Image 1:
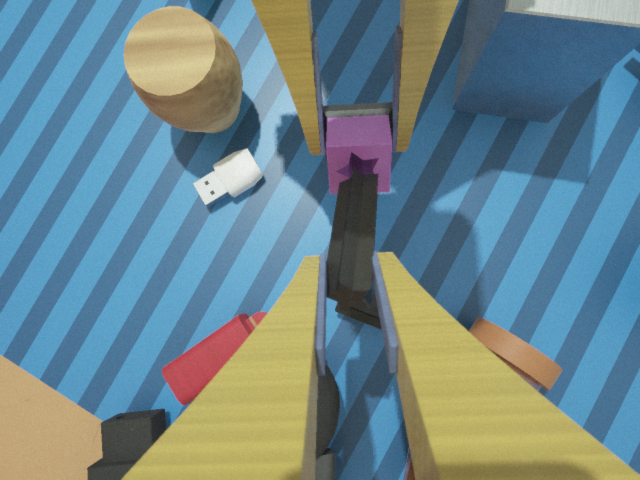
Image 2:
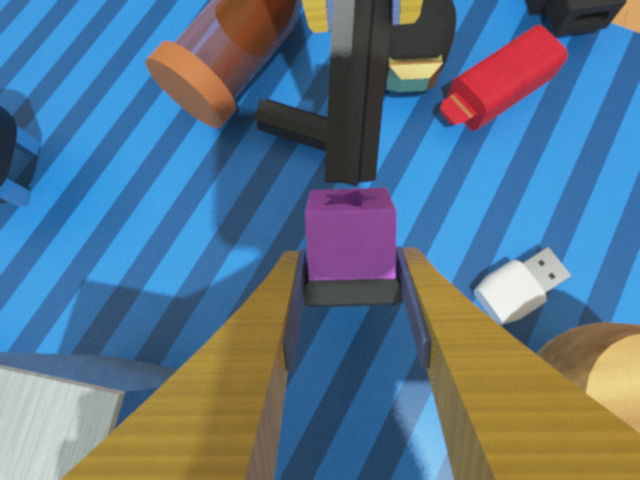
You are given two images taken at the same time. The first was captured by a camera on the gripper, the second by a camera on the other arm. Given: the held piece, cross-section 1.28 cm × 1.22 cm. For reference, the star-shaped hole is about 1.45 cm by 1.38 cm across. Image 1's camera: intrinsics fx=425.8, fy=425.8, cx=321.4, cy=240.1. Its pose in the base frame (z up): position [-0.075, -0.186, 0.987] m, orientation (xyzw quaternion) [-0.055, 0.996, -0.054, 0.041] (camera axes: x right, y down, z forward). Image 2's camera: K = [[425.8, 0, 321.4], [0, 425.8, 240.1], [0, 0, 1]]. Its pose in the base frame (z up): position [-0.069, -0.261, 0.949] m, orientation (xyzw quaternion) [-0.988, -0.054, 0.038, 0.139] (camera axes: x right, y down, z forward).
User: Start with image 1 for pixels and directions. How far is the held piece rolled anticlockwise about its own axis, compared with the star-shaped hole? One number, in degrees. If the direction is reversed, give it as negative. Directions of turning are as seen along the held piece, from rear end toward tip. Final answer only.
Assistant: -1

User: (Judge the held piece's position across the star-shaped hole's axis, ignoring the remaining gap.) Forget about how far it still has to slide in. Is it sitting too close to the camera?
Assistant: No

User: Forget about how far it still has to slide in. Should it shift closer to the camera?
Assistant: Yes

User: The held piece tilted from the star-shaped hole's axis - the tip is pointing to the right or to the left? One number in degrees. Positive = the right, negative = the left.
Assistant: 5
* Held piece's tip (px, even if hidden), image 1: (360, 182)
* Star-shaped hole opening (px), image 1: (359, 170)
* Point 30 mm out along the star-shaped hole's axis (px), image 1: (362, 237)
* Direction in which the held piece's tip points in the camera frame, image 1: [0.13, -0.71, 0.69]
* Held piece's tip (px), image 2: (347, 180)
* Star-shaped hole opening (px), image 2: (349, 198)
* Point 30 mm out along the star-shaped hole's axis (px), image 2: (346, 63)
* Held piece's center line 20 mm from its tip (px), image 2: (353, 91)
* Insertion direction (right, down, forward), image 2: [0.05, 0.93, 0.37]
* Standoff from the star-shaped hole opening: 4.2 mm
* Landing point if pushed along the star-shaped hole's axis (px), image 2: (347, 197)
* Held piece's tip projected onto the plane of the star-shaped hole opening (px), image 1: (360, 174)

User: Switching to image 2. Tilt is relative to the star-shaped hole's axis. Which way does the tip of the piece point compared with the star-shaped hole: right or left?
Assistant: Left

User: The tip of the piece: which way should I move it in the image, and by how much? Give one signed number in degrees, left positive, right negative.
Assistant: -5°
